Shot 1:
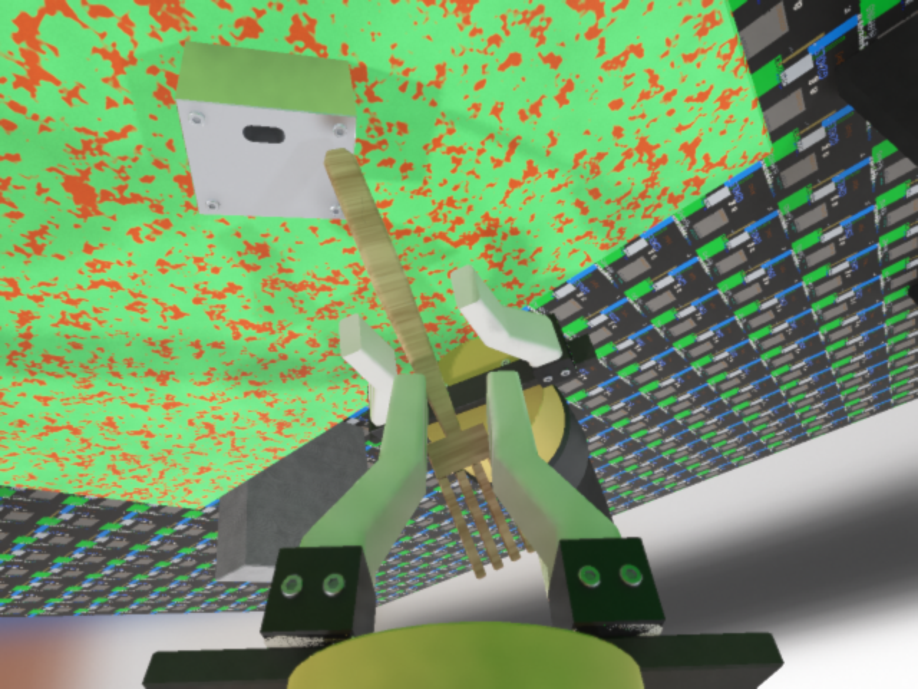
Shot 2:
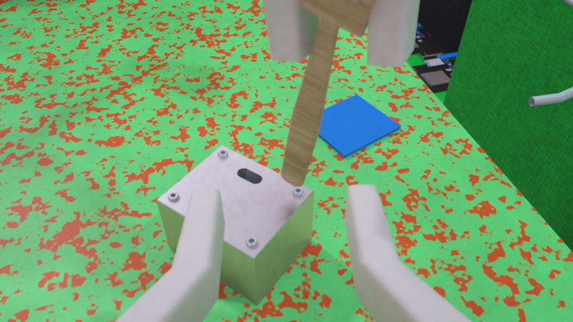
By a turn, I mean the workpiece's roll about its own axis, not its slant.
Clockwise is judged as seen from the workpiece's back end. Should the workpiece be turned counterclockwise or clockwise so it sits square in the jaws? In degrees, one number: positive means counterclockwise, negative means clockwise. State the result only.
14
